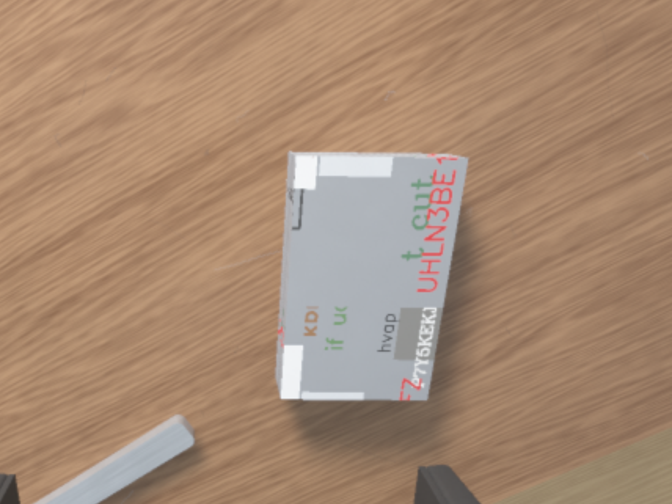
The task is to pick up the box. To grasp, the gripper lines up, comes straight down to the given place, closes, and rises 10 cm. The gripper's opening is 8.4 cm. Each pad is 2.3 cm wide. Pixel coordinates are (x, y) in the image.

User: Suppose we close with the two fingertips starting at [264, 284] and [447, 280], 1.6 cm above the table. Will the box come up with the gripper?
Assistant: Yes
